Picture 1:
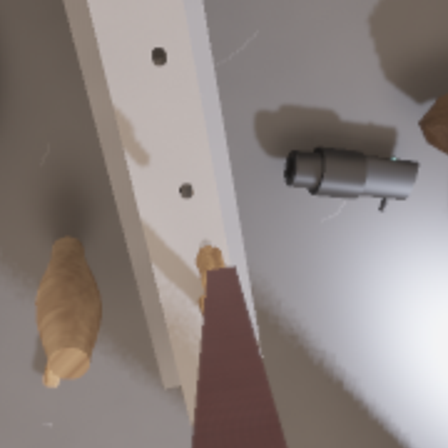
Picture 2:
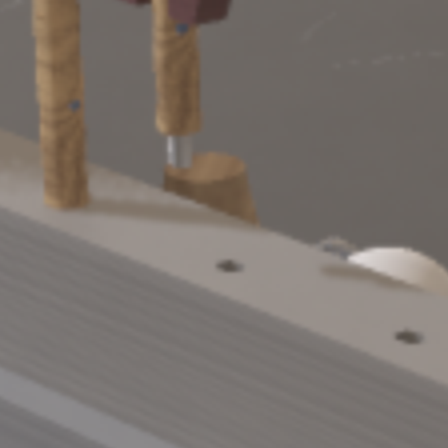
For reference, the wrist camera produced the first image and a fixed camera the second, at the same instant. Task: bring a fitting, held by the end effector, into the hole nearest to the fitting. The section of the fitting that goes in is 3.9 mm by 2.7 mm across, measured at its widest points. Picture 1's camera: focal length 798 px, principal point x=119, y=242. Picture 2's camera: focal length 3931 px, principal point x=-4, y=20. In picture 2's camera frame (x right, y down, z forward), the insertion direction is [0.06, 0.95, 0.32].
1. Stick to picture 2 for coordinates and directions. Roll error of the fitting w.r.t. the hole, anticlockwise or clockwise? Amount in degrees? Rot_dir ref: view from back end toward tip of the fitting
Can't tell exactly from this view: somewhere between 35° clockwise and 3° anticlockwise. A closer look or another angle would help.
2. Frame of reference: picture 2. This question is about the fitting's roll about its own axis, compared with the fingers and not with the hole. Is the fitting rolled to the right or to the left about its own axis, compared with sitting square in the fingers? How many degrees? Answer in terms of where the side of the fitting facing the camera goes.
Unclear from this view: somewhere between 57° left and 19° left. I'd look again from closer, or from another side.
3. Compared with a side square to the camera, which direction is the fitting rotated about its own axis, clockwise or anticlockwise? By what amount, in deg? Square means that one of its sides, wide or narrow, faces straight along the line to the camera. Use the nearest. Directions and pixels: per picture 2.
Hard to tell from this view: probably between 3° anticlockwise and 66° anticlockwise. I'd look again from closer, or from another side.
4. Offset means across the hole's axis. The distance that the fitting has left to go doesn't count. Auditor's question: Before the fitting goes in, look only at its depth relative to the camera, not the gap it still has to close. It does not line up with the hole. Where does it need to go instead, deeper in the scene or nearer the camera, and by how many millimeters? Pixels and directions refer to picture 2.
Nearer the camera, 5.1 mm
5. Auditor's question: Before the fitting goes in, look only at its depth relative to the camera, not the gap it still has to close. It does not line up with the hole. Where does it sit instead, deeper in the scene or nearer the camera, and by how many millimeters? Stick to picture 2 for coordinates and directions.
Deeper in the scene, 5.1 mm
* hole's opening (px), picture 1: x=186, y=191
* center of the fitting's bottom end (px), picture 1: x=204, y=246
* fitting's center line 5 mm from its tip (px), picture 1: x=208, y=257
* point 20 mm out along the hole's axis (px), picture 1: x=198, y=235
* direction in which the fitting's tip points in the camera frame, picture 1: [-0.07, -0.50, 0.86]
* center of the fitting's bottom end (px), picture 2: x=180, y=163
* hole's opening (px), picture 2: x=230, y=266
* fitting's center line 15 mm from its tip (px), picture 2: x=177, y=57
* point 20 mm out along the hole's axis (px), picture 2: x=224, y=124
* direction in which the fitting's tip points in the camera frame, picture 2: [0.05, 0.93, 0.35]
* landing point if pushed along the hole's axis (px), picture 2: x=184, y=253
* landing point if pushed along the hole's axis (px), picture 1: x=196, y=217
